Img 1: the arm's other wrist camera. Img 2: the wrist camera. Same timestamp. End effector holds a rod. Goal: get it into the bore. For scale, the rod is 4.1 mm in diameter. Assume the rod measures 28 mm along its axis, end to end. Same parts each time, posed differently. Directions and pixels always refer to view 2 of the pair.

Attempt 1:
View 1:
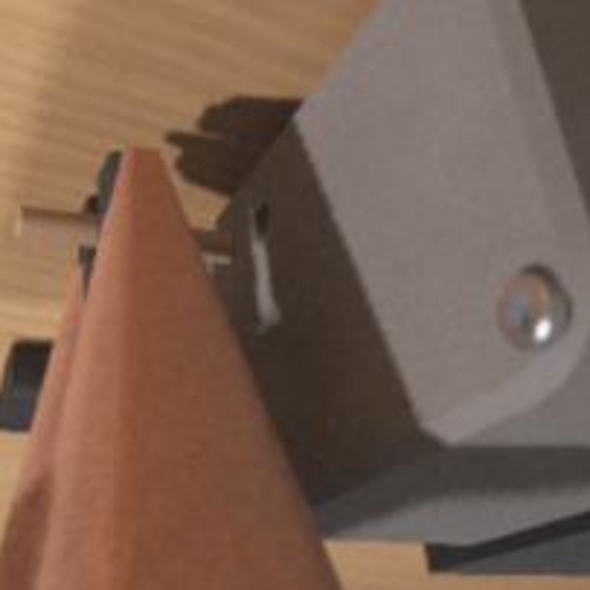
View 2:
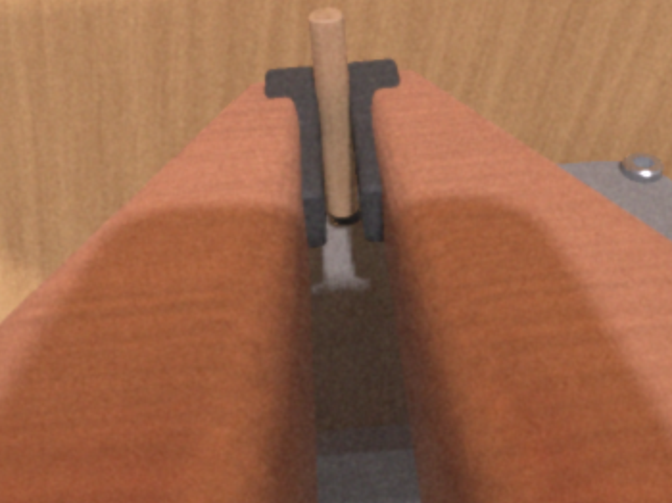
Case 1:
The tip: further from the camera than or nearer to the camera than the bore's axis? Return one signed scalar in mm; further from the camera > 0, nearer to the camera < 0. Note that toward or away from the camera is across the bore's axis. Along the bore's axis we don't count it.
-5

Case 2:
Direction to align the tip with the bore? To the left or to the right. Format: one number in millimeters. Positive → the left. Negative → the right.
0

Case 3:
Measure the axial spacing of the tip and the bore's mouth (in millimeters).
5 mm

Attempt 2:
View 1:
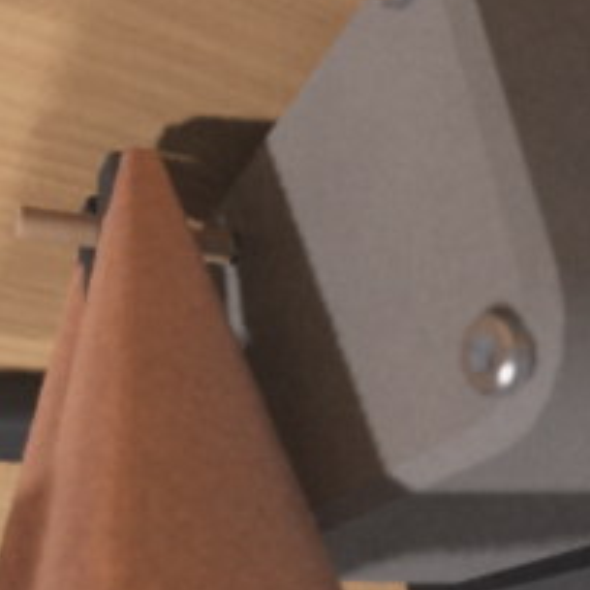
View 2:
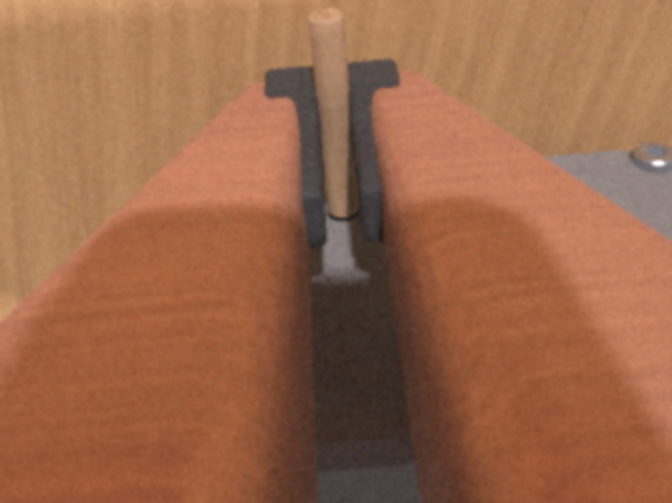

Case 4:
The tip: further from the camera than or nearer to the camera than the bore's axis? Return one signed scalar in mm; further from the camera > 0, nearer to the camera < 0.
0

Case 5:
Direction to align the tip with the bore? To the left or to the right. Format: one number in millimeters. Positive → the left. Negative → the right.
0

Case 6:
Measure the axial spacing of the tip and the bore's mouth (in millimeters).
0 mm

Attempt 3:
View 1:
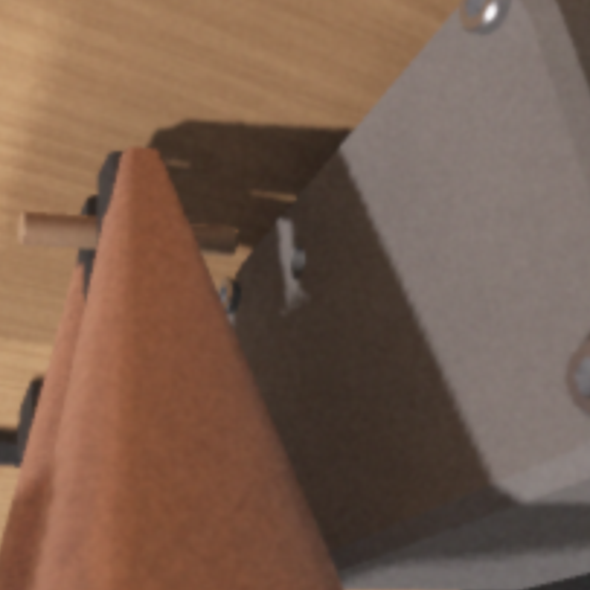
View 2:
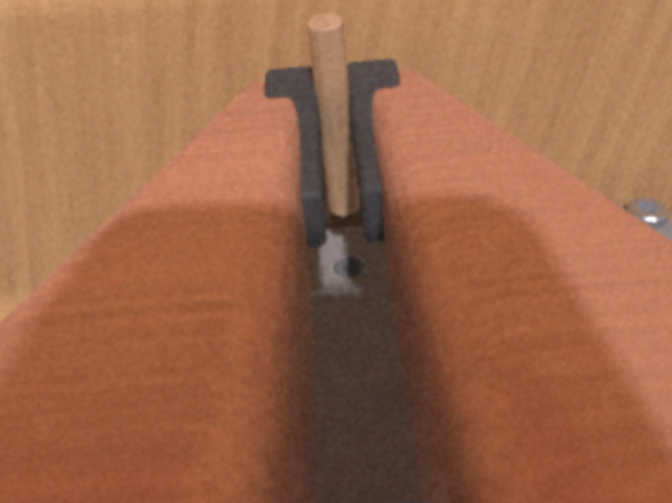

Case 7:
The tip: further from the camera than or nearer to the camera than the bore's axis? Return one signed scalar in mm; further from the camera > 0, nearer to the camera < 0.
2

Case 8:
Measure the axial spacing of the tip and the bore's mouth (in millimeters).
9 mm
